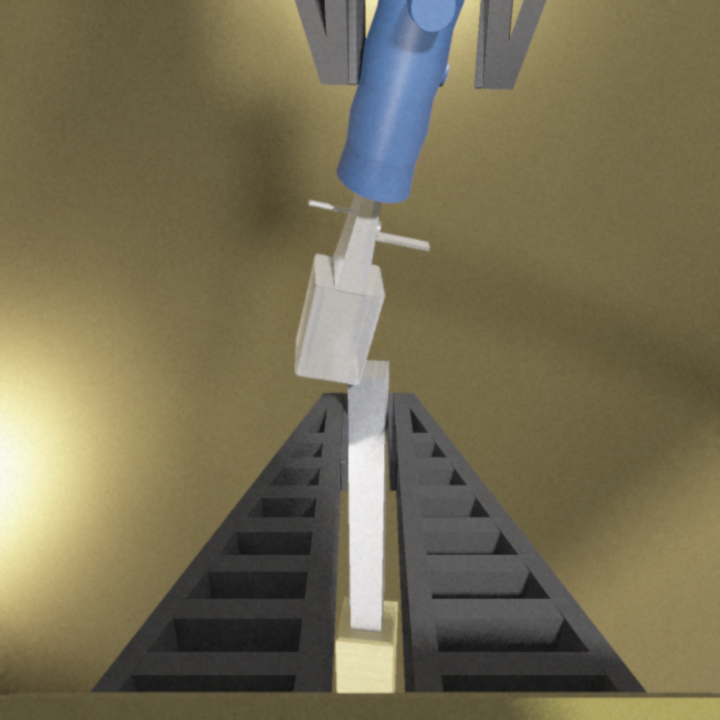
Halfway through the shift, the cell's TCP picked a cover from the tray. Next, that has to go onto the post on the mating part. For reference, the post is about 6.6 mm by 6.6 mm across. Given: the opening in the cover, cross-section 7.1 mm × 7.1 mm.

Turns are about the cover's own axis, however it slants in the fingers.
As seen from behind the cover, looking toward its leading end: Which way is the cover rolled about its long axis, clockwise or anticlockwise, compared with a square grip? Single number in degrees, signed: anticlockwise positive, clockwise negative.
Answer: 16
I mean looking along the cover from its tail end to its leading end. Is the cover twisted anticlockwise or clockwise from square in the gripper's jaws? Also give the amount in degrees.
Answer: 16° anticlockwise
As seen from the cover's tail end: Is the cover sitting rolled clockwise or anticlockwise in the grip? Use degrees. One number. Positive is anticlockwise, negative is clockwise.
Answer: 16
